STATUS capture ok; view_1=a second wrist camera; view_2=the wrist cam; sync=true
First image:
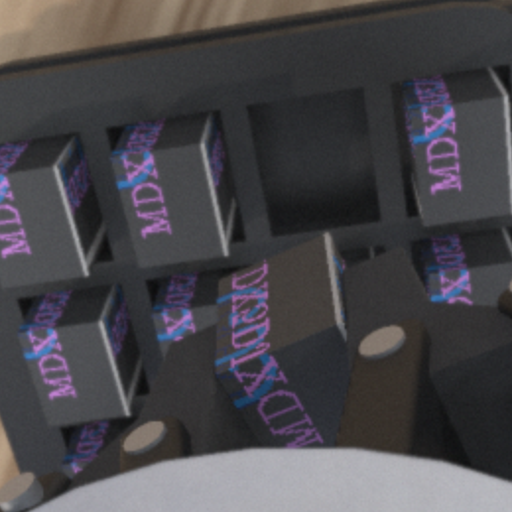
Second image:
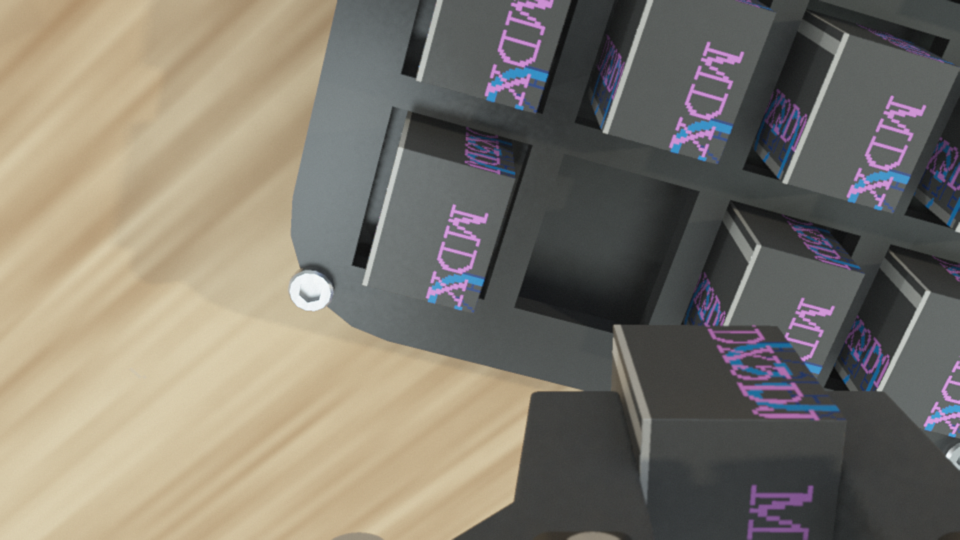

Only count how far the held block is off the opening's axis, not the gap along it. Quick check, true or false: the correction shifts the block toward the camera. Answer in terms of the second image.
False
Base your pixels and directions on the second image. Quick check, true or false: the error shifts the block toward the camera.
True
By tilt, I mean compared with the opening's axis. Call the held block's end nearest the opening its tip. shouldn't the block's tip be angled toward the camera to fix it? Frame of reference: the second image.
yes
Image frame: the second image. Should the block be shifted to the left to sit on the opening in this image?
Yes
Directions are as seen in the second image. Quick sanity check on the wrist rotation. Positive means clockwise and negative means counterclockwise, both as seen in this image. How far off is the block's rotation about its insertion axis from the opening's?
-16°
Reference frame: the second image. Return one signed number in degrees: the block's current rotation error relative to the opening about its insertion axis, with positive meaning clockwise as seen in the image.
-16
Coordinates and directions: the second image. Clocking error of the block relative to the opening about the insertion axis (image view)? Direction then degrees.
CCW 16 deg
